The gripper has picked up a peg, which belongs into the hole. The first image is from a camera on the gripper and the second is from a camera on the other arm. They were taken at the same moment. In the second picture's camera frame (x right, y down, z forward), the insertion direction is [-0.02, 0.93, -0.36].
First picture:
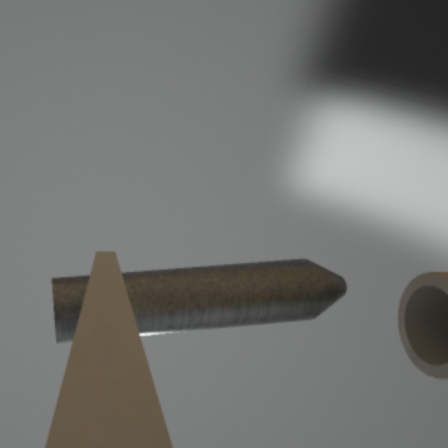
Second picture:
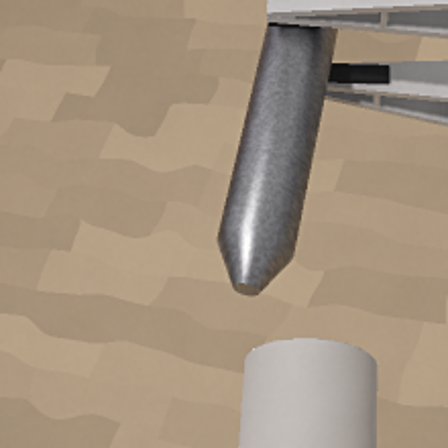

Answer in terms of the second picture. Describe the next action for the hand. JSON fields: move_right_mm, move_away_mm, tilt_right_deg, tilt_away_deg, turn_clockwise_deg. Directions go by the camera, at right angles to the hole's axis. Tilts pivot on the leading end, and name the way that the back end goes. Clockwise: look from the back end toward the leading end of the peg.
{"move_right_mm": 13.9, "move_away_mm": -2.9, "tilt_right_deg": -7, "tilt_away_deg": 1, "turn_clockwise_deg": 0}
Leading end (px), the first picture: [340, 286]
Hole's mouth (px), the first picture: [430, 324]
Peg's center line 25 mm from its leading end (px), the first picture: [252, 293]
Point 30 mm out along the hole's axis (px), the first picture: [309, 324]
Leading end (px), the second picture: [246, 289]
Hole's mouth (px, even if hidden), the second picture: [311, 363]
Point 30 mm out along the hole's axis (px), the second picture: [316, 231]
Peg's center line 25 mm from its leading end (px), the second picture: [268, 187]
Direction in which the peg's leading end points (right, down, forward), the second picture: [-0.15, 0.92, -0.35]
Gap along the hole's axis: 16.7 mm
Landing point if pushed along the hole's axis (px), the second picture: [241, 364]
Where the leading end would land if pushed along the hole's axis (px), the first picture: [401, 286]

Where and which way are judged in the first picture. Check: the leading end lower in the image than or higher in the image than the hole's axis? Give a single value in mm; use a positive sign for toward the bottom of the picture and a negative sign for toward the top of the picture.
-10.0

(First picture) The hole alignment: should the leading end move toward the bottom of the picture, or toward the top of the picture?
Down

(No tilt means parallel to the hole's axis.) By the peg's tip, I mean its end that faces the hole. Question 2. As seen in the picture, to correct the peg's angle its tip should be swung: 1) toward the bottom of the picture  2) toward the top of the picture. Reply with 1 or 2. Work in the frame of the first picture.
1

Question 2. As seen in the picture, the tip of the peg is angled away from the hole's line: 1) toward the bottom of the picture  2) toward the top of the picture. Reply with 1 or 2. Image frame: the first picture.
2
